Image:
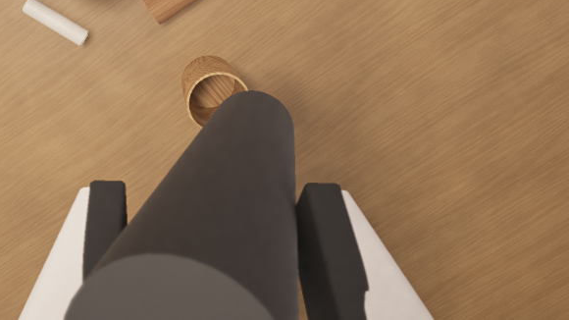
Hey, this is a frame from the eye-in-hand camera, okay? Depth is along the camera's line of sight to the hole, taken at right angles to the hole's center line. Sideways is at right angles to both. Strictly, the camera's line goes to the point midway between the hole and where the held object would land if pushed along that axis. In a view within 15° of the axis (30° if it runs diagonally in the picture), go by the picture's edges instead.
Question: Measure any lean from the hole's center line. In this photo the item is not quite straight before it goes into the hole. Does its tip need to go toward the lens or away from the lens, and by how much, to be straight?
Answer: Toward the lens, 13°
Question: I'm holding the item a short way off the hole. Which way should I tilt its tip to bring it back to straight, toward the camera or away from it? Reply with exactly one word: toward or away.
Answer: toward
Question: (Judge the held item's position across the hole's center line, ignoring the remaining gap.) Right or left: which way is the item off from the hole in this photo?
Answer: It's off to the right.
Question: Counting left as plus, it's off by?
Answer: -7.7 mm
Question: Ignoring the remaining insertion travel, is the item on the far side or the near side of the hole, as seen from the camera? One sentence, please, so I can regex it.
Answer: It is on the near side.
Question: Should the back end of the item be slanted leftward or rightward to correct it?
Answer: It should be slanted rightward.
